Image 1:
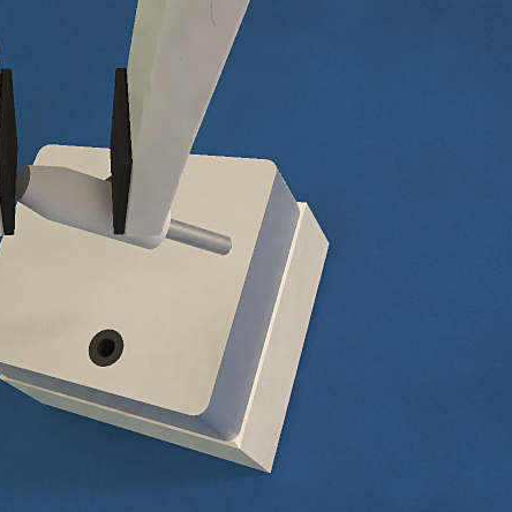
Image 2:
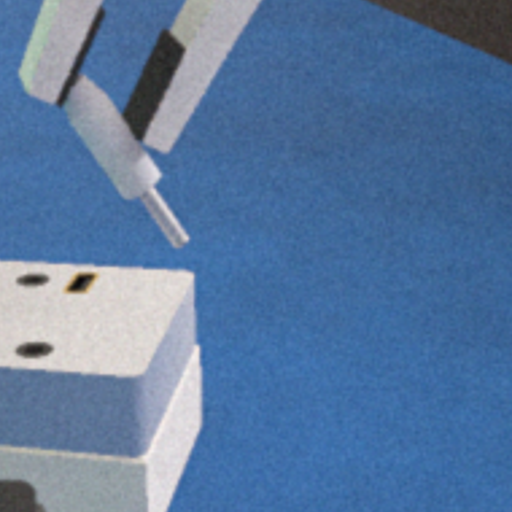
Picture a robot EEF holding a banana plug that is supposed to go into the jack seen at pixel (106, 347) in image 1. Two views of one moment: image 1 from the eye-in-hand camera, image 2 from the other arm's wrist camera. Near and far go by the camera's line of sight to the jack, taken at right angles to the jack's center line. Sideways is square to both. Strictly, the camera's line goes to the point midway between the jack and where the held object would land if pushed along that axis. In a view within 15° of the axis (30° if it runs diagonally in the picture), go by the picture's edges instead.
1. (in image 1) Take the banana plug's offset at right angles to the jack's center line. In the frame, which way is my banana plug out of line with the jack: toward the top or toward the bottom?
top

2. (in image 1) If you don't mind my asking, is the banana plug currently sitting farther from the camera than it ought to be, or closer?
closer

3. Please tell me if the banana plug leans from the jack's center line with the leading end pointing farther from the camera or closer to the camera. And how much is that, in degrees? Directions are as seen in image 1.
20° closer

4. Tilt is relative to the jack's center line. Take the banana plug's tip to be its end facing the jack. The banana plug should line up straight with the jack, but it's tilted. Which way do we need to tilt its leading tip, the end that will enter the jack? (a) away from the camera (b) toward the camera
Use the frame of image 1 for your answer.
a

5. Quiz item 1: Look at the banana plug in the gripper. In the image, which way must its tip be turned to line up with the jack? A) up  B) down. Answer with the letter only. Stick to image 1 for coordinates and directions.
B

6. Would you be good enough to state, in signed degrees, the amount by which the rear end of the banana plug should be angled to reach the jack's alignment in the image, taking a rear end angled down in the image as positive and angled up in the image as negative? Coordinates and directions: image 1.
-25°
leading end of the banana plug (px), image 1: (227, 246)
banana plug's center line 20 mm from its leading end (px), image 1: (146, 221)
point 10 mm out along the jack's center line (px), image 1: (86, 332)
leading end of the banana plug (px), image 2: (182, 243)
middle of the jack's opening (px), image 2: (34, 349)
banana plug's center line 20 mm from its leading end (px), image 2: (137, 178)
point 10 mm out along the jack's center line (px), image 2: (31, 311)
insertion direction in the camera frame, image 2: [0.05, 0.90, 0.44]
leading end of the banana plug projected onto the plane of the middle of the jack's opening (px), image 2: (183, 321)
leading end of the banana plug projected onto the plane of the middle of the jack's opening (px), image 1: (257, 286)
